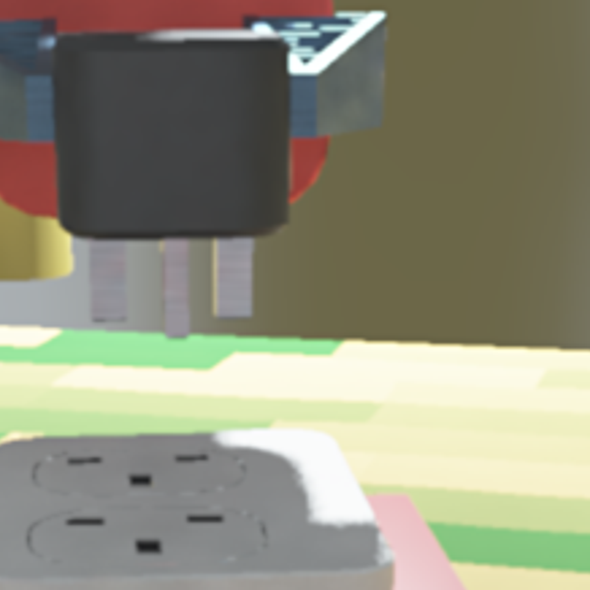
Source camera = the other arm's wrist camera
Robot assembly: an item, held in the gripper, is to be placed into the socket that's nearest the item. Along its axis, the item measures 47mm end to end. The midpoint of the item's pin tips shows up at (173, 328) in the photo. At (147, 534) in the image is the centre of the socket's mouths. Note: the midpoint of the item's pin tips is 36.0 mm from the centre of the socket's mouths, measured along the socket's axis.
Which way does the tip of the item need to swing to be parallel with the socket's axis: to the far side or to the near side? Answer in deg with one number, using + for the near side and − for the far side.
0
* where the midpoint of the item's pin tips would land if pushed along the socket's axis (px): (176, 531)
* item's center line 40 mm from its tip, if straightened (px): (170, 79)
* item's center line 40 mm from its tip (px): (170, 79)
